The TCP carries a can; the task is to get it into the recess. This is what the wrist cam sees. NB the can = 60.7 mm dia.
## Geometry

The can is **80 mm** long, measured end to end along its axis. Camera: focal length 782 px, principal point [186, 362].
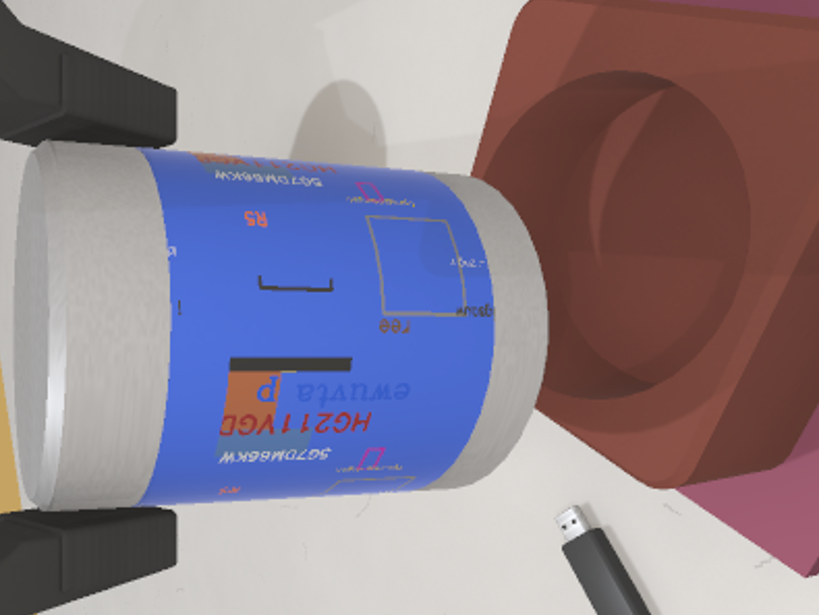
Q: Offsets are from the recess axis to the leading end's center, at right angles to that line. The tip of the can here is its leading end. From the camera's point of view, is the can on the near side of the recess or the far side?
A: The far side.
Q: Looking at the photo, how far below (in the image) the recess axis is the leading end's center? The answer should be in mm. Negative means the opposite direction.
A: +16.8
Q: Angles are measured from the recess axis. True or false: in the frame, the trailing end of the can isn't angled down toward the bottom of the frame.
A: True
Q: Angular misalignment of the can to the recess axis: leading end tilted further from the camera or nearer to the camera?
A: nearer
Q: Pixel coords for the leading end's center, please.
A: [442, 332]
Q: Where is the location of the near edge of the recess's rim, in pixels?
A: [750, 222]
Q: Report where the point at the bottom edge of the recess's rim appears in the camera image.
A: [584, 398]
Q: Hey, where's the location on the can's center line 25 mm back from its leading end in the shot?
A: [327, 331]
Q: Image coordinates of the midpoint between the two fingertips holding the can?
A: [140, 328]
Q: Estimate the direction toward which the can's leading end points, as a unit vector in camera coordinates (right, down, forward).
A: [0.96, 0.00, 0.30]
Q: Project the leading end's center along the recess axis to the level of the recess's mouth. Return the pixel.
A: [546, 325]
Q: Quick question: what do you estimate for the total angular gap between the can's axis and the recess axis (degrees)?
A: 6°
